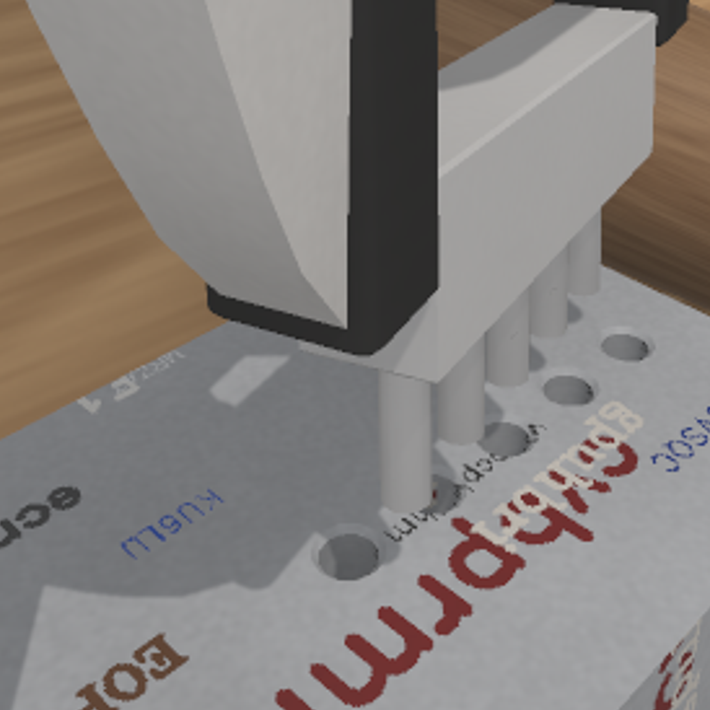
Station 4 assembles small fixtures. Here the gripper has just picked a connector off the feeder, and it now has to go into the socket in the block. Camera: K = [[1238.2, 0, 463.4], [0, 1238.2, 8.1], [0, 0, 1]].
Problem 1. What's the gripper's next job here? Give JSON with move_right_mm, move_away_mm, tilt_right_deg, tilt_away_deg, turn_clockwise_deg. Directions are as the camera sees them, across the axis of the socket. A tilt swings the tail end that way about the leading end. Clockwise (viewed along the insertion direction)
{"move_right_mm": 0.1, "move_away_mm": 0.0, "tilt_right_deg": 3, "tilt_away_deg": -7, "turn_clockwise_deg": 16}
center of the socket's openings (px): [504, 434]
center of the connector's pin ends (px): [507, 376]
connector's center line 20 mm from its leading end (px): [508, 116]
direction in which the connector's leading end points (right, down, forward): [0.00, 0.97, 0.23]
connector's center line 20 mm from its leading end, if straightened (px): [524, 130]
